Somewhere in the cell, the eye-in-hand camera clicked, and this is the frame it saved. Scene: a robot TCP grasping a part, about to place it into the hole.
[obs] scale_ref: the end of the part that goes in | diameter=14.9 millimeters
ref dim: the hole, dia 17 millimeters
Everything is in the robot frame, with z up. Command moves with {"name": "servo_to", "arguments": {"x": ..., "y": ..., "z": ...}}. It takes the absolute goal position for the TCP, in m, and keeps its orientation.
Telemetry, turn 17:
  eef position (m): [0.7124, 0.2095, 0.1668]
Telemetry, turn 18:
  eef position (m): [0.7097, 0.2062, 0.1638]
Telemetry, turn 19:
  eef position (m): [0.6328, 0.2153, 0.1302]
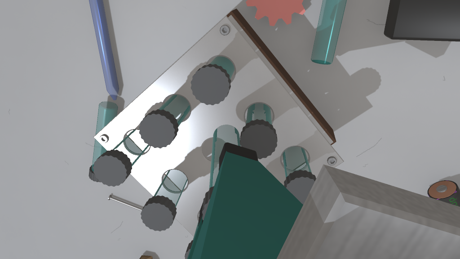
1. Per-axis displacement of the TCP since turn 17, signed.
[-0.0796, 0.0058, -0.0366]

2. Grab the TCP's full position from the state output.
[0.6328, 0.2153, 0.1302]

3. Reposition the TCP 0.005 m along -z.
{"name": "servo_to", "arguments": {"x": 0.6328, "y": 0.2153, "z": 0.1252}}
